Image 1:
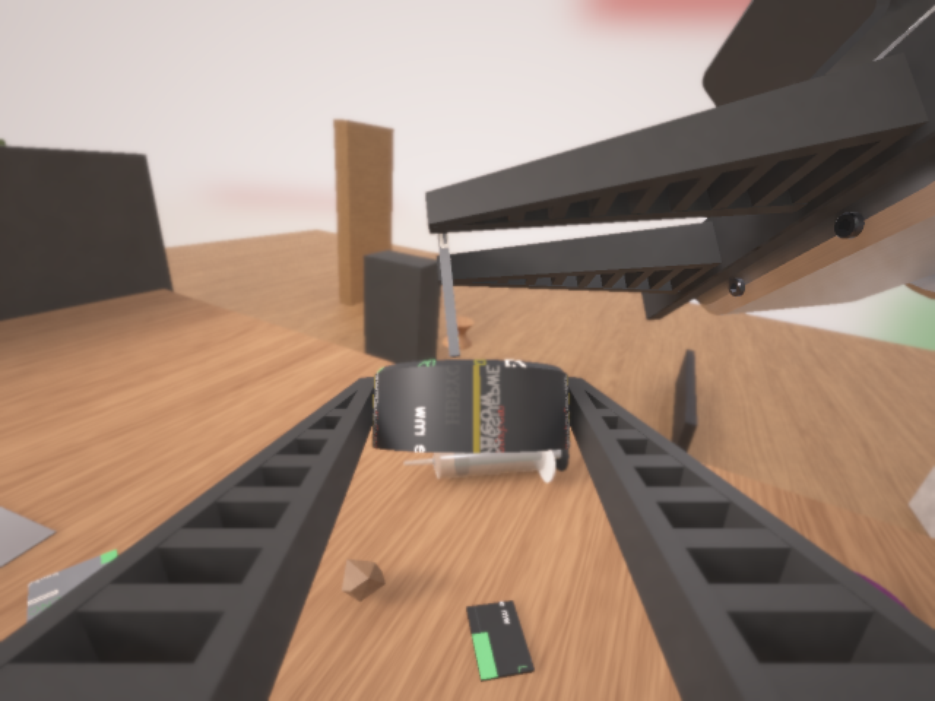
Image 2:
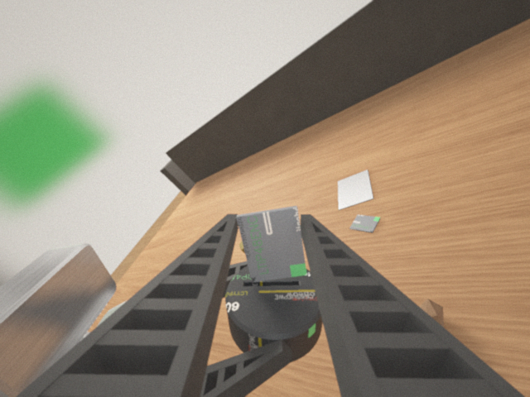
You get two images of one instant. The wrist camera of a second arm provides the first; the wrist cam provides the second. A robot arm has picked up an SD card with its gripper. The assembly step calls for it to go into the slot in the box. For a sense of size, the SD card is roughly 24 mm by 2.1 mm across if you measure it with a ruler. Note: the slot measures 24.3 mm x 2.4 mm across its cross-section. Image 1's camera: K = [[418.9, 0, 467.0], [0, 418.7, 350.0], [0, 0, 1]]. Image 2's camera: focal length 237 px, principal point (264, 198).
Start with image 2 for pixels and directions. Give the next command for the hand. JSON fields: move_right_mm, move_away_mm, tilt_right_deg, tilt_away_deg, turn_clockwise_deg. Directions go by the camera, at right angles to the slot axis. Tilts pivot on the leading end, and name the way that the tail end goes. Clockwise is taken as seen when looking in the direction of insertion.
{"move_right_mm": -3.3, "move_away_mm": 0.4, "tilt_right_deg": 8, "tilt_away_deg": -6, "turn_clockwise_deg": 0}

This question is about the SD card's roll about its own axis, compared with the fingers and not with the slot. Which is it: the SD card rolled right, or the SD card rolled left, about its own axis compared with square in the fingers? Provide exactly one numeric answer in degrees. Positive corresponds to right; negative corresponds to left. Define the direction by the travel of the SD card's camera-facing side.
0
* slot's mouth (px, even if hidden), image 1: (453, 371)
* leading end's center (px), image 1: (455, 357)
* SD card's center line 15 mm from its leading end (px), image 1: (449, 292)
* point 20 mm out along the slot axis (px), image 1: (453, 284)
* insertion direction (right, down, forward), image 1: [0.00, 0.99, -0.17]
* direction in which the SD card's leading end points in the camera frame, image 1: [0.10, 0.99, -0.02]
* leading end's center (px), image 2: (279, 277)
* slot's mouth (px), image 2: (271, 283)
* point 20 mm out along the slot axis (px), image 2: (270, 246)
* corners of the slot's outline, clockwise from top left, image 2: (244, 281), (298, 280), (299, 284), (244, 285)
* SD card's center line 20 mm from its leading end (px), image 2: (271, 237)
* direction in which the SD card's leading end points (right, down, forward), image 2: [0.17, 0.92, 0.34]
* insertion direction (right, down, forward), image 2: [0.03, 0.90, 0.44]
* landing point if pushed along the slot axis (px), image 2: (279, 283)
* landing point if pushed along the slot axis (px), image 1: (455, 373)

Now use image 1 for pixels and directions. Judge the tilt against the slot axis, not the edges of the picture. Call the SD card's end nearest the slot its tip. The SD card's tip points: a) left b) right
b

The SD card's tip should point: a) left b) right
a

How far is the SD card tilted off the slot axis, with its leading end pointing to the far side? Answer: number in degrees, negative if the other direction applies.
8

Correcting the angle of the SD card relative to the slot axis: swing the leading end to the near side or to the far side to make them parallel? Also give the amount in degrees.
8° to the near side

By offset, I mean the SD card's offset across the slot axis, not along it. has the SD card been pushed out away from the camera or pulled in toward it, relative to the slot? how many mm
pushed out away from the camera, 3 mm
